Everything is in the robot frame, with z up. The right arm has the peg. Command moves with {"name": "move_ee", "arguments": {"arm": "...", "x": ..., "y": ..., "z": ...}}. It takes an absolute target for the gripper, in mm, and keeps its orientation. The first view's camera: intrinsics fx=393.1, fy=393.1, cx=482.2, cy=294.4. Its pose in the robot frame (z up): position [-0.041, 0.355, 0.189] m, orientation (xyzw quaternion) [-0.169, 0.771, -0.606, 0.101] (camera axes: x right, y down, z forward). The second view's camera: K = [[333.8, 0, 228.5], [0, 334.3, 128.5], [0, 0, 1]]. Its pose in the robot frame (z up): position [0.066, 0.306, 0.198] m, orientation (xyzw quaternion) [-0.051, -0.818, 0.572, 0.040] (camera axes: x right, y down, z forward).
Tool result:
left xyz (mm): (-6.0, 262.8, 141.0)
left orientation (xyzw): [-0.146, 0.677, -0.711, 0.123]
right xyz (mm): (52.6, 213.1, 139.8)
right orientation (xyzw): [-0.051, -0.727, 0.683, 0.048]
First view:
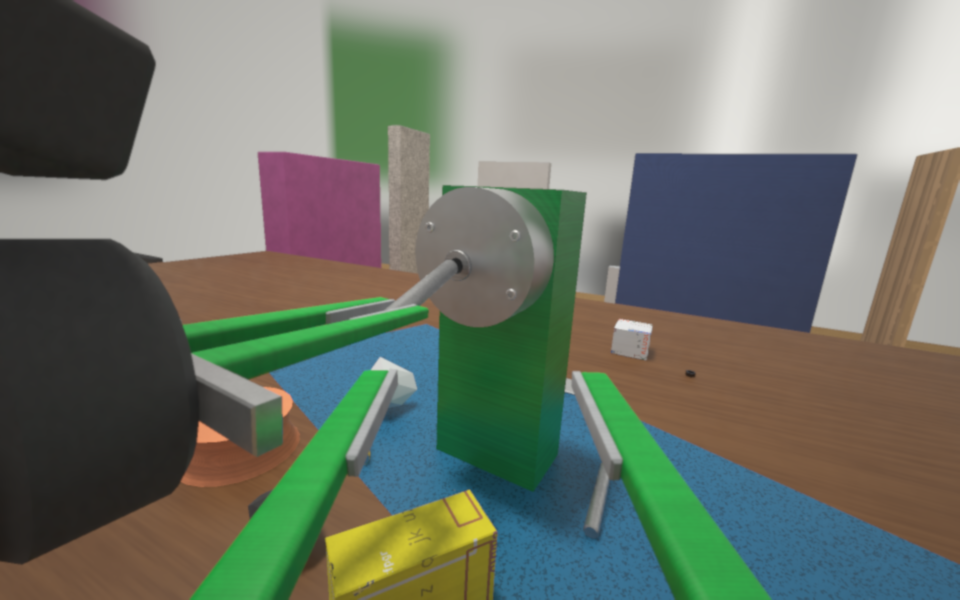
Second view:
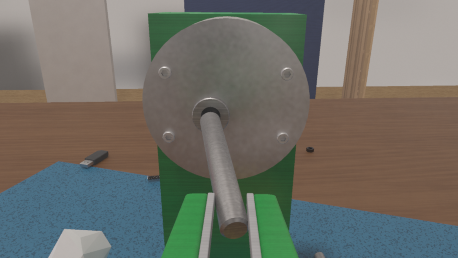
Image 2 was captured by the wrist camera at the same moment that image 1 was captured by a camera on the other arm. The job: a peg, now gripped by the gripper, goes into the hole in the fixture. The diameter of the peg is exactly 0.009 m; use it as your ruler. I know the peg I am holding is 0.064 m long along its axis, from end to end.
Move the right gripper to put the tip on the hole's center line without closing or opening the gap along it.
{"name": "move_ee", "arguments": {"arm": "right", "x": 52.6, "y": 213.1, "z": 139.8}}
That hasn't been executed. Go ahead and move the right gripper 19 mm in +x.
{"name": "move_ee", "arguments": {"arm": "right", "x": 71.6, "y": 213.1, "z": 139.8}}
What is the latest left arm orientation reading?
[-0.146, 0.677, -0.711, 0.123]
